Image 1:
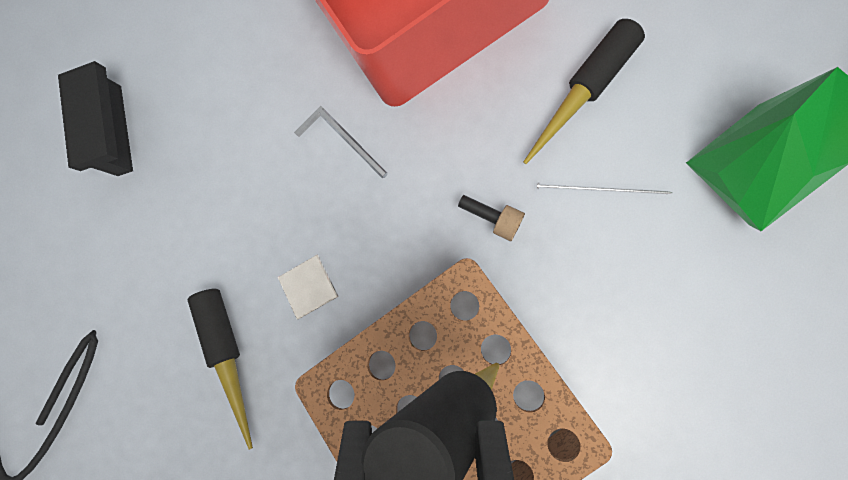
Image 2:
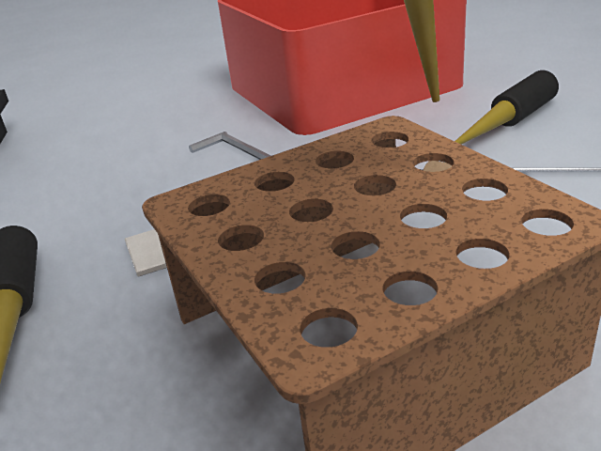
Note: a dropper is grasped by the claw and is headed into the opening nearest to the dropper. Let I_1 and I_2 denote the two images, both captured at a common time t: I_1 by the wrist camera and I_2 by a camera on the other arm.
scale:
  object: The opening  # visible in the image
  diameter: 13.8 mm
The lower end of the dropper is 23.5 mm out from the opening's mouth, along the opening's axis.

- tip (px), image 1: [496, 365]
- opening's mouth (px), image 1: [495, 349]
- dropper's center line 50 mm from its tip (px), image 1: [466, 400]
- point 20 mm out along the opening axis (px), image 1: [495, 355]
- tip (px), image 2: [436, 100]
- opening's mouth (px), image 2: [433, 162]
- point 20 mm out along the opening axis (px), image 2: [434, 106]
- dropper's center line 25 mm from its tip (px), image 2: [422, 23]
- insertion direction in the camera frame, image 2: [0.10, 0.84, 0.54]
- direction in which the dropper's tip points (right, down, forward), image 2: [0.27, 0.78, 0.56]
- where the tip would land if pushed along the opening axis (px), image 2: [435, 166]
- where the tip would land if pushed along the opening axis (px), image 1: [496, 357]
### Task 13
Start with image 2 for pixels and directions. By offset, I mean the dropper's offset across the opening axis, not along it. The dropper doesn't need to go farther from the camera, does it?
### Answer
Yes, it does.
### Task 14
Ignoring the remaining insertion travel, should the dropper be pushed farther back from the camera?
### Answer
Yes.
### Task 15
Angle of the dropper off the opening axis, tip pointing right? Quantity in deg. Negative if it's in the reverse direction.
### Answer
10
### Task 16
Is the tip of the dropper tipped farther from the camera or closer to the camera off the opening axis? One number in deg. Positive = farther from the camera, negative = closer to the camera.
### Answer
4
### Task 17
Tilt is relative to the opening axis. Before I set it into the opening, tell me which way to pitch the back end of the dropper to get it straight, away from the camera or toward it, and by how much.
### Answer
Away from the camera by 4°
